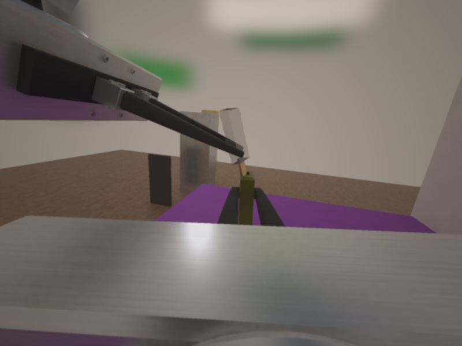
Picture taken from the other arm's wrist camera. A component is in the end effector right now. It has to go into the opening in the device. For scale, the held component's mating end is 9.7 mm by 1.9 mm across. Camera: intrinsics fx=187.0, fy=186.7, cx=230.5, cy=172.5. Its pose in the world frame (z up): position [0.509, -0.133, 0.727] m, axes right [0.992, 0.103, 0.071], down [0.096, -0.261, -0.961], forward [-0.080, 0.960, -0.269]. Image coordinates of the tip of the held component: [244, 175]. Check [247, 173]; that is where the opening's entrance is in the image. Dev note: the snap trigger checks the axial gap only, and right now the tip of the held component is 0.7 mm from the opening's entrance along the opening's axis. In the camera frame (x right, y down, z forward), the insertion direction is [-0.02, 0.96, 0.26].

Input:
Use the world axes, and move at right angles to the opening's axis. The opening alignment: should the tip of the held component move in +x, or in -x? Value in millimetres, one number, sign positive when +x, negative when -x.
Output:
3
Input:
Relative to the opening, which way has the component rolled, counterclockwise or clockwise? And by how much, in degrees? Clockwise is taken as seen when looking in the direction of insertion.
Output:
Unclear from this view: somewhere between 48 degrees clockwise and 6 degrees clockwise. A closer look or another angle would help.
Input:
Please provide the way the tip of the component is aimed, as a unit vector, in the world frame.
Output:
[0.30, 0.00, -0.96]
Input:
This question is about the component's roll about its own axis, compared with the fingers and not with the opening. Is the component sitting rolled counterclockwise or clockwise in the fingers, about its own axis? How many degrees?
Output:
Hard to tell from this view: probably between 56 degrees clockwise and 14 degrees clockwise. A closer look or another angle would help.
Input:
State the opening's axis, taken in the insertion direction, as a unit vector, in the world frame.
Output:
[0.05, 0.00, -1.00]
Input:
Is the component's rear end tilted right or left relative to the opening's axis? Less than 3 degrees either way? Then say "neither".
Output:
Left
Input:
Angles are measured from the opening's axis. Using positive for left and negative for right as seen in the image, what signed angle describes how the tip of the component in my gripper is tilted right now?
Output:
-14°
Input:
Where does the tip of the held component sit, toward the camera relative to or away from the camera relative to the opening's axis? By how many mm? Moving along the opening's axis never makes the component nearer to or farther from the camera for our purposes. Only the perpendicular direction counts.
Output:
Unclear from this view: probably between 21 mm toward and 5 mm toward. I'd look again from closer, or from another side.
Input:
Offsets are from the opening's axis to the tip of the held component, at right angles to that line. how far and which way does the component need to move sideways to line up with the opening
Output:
3 mm right
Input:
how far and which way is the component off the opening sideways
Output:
3 mm left
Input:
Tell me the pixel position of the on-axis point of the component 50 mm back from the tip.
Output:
[231, 117]
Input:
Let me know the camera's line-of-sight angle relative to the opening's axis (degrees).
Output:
75 degrees
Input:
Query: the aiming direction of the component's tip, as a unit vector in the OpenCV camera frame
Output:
[0.23, 0.95, 0.23]
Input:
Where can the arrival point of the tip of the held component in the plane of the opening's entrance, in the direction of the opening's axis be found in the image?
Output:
[244, 176]
